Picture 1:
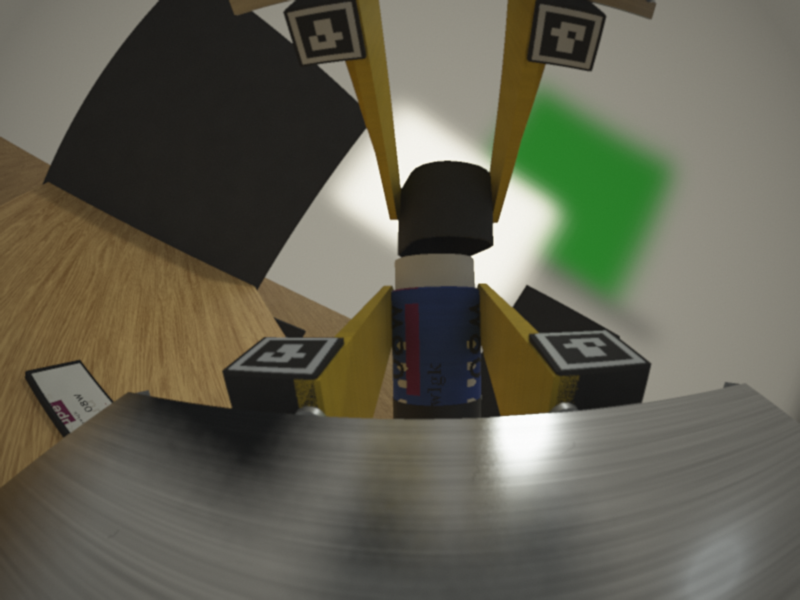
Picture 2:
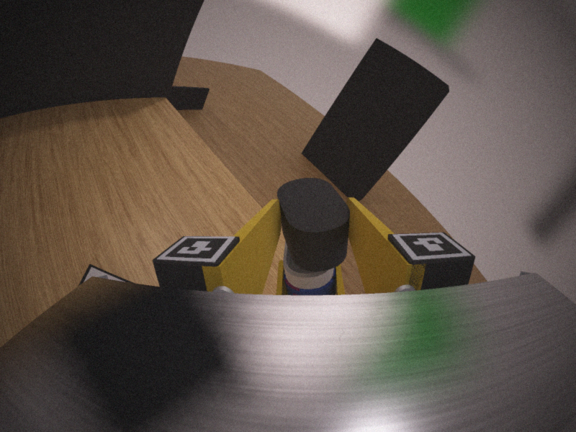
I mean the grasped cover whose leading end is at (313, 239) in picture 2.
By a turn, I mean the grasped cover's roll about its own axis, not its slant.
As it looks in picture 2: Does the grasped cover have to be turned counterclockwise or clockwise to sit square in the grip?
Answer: Clockwise
